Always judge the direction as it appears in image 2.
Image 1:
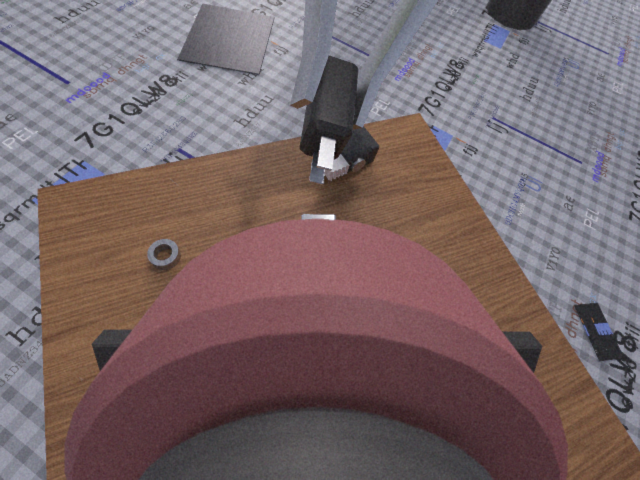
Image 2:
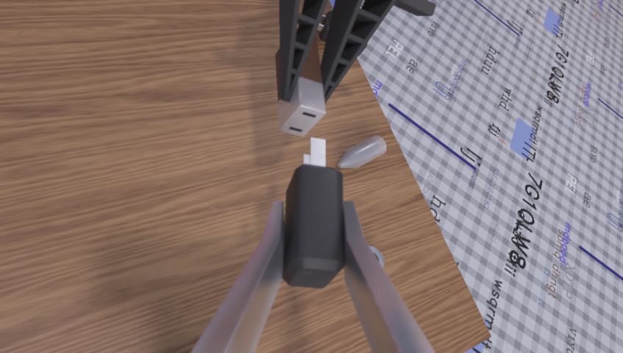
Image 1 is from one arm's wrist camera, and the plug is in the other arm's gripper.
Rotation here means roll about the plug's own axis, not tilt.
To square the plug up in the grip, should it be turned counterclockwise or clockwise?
counterclockwise
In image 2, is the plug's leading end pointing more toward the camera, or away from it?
away
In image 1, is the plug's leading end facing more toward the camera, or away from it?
toward
